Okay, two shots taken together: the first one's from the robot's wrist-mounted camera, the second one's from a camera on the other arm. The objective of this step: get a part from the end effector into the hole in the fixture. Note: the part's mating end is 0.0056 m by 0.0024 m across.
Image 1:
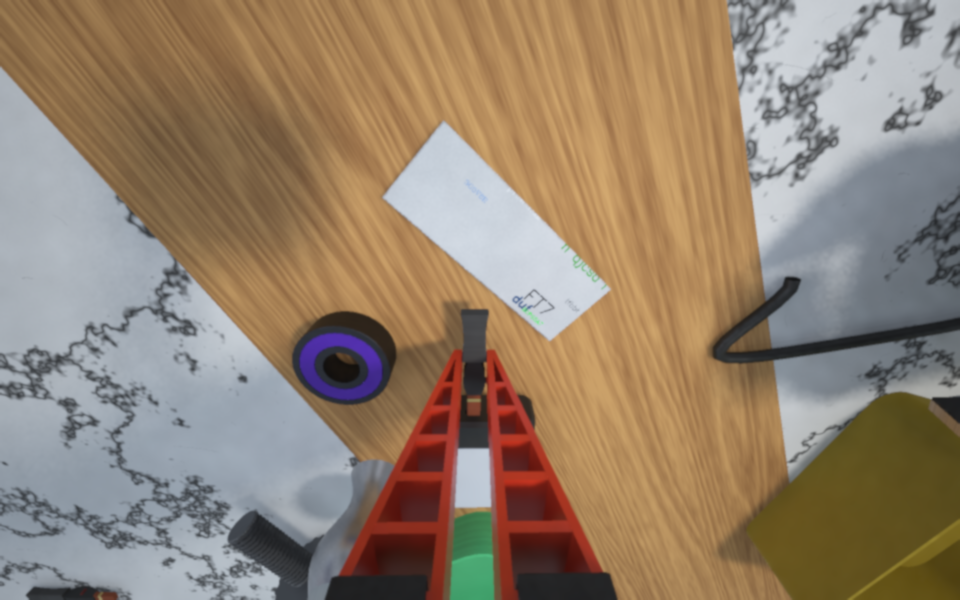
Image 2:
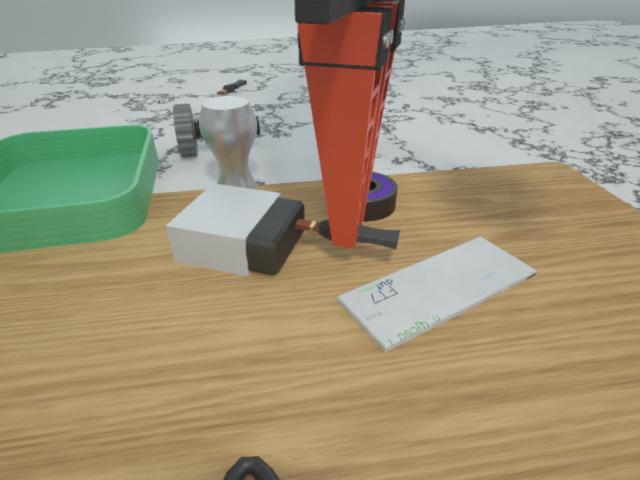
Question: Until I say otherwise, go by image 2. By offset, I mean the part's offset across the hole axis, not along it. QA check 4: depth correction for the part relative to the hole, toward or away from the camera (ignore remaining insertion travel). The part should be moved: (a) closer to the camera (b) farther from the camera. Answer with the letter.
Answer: b
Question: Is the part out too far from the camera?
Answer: No
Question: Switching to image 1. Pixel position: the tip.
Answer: (473, 413)
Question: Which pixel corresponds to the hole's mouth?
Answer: (471, 411)
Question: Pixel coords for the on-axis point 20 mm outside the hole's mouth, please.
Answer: (471, 375)
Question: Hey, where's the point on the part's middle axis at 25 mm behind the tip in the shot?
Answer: (474, 367)
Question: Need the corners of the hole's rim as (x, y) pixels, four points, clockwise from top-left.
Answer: (464, 409), (477, 409), (478, 413), (464, 413)
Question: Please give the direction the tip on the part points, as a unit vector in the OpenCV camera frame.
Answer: [-0.02, 0.91, 0.42]
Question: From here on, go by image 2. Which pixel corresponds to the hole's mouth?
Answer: (295, 226)
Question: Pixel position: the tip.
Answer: (296, 223)
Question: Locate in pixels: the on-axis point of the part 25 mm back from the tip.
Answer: (344, 231)
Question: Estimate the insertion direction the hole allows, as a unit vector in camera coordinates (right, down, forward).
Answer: [-0.96, -0.16, 0.24]
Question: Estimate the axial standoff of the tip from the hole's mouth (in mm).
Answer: 1
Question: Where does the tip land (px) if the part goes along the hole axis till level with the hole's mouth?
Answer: (294, 223)
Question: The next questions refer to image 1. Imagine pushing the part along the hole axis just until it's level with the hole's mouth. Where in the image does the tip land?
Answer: (473, 415)
